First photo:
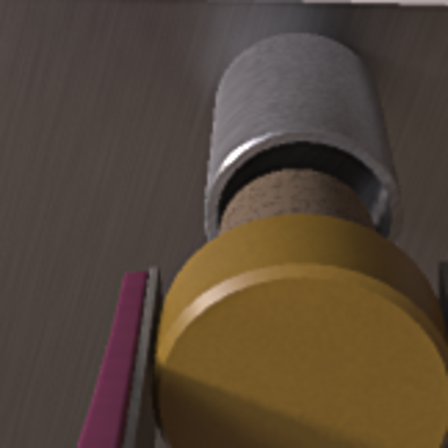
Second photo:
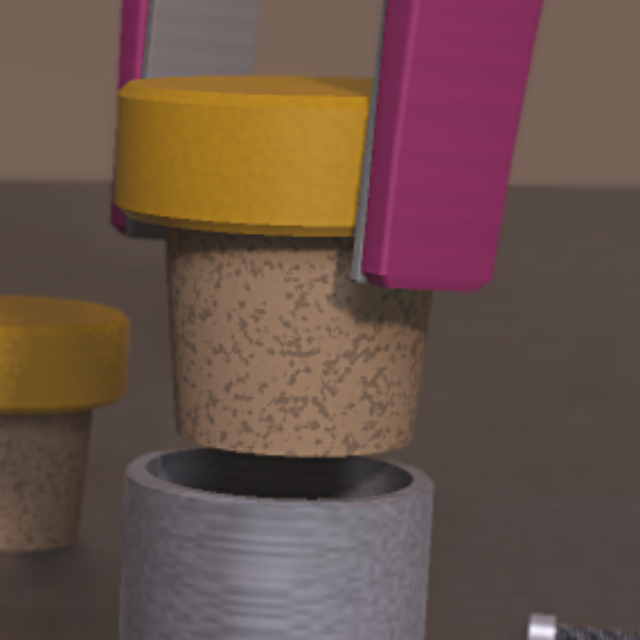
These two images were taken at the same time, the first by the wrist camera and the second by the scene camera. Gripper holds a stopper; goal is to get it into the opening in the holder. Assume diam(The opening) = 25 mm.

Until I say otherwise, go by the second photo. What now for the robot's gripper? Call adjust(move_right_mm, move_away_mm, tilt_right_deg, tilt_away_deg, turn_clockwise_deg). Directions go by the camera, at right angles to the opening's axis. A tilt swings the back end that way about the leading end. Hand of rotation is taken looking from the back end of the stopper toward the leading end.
adjust(-1.2, 0.4, 1, 1, 0)
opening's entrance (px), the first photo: (303, 219)
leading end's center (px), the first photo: (297, 239)
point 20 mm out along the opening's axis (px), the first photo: (308, 309)
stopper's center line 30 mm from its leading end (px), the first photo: (303, 390)
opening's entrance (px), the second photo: (278, 471)
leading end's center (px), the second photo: (293, 433)
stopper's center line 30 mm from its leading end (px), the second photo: (306, 108)
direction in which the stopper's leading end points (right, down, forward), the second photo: [-0.01, 0.98, 0.21]
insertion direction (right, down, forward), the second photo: [-0.03, 0.98, 0.20]
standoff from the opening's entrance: 3.8 mm
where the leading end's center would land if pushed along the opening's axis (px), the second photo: (291, 473)
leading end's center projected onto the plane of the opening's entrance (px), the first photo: (296, 223)
